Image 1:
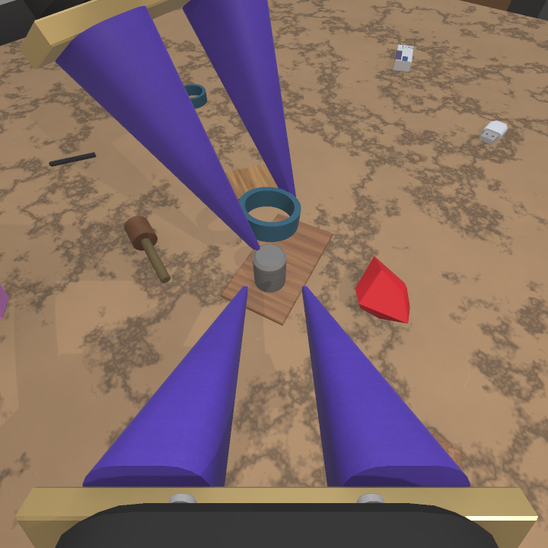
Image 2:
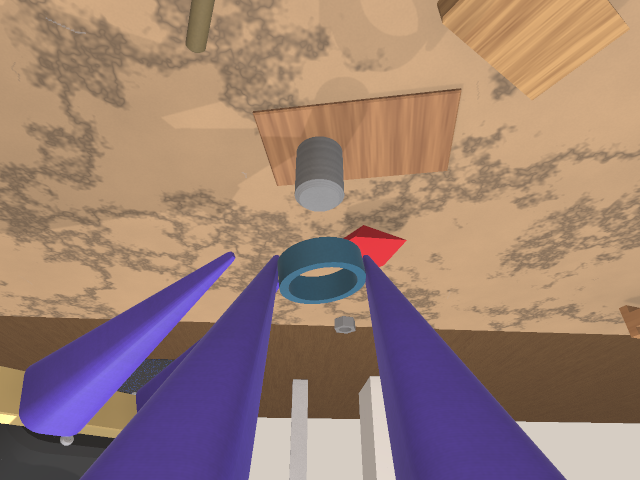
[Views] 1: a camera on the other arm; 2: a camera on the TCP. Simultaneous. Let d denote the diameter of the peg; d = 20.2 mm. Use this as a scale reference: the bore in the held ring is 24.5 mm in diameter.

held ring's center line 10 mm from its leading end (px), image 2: (323, 284)
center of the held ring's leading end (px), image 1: (268, 221)
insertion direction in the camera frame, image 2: [0.00, -0.83, 0.55]
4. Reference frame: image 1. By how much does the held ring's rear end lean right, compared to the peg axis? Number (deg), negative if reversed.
5
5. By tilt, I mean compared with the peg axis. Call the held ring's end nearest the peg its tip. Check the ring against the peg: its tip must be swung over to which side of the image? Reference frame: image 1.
Right
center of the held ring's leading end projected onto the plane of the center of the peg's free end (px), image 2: (319, 199)
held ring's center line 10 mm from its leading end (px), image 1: (269, 205)
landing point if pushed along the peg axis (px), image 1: (269, 255)
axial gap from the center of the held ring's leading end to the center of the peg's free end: 28.4 mm
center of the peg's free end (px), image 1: (269, 255)
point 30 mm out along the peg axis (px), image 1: (268, 219)
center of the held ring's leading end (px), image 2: (319, 260)
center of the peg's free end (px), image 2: (319, 199)
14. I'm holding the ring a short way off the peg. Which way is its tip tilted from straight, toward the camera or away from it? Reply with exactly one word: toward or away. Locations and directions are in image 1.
toward
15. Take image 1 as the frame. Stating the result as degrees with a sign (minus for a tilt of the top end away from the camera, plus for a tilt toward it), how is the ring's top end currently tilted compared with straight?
-6°
